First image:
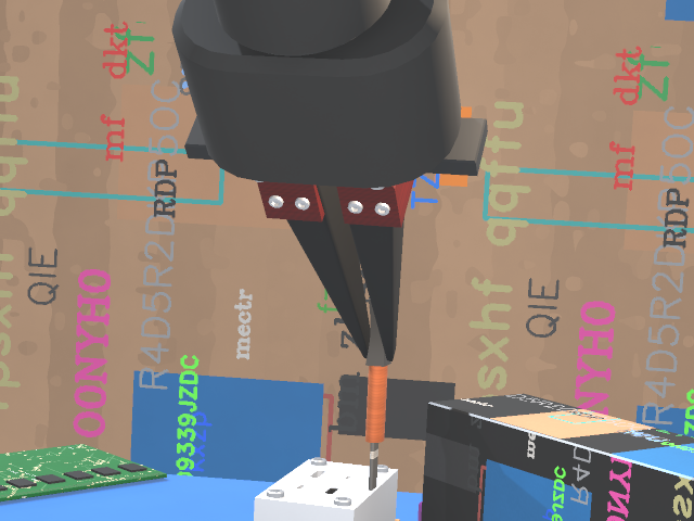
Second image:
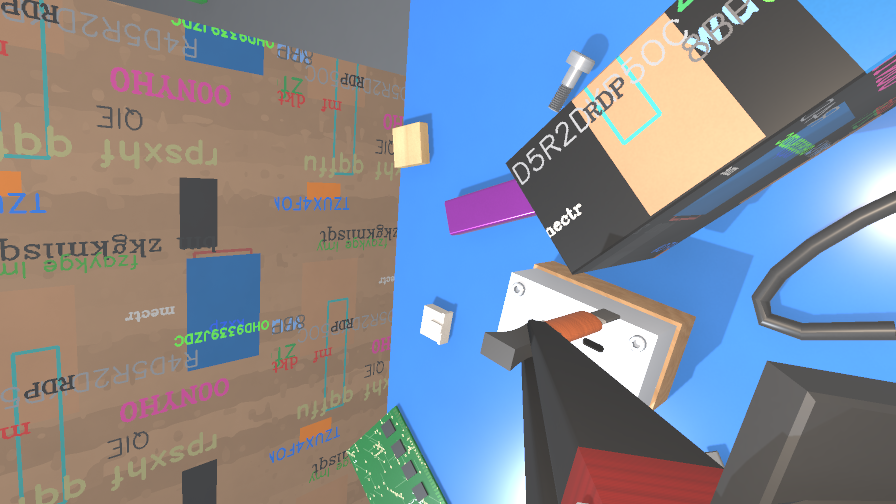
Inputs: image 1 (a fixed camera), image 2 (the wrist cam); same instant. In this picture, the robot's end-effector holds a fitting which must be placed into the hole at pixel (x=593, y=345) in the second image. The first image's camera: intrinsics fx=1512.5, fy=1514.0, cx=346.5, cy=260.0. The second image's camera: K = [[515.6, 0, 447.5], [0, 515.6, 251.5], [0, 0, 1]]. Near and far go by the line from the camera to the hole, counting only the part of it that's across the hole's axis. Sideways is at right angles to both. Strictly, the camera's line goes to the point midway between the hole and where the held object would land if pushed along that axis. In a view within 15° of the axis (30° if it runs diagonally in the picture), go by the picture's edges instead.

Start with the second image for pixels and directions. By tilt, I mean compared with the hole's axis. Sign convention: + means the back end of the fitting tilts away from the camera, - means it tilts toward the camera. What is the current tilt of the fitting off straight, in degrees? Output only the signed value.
+2

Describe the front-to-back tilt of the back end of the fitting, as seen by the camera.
Leaning away from the camera

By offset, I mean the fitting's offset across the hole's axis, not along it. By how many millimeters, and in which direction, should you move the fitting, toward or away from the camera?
14.1 mm away from the camera

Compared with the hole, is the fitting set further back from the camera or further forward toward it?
Further forward

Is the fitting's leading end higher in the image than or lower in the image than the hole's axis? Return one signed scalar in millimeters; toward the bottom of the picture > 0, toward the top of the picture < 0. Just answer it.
-7.9

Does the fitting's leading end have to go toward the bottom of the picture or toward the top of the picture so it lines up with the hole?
down

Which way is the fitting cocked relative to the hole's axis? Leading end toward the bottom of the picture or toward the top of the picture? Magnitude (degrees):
1° down

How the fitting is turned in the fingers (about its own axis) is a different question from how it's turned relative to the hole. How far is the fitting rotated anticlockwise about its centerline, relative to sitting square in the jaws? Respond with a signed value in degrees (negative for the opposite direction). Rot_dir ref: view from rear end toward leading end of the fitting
0

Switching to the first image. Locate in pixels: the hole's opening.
x=331, y=490

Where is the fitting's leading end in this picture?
x=372, y=488

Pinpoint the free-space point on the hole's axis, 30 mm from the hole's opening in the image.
x=336, y=405

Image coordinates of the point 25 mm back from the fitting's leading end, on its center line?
x=375, y=415

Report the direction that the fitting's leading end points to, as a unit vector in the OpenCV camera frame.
[-0.05, 1.00, 0.05]

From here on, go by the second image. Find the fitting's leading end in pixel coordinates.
x=611, y=313

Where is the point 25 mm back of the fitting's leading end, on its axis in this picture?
x=574, y=325

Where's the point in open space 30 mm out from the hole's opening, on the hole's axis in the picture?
x=551, y=363

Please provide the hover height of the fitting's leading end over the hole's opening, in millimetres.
3.6

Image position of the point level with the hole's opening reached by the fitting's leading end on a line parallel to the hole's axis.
x=615, y=312

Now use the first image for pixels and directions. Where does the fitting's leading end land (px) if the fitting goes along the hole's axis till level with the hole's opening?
x=371, y=499

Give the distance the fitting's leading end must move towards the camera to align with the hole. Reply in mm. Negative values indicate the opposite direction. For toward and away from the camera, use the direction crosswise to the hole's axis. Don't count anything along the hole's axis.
-8.2
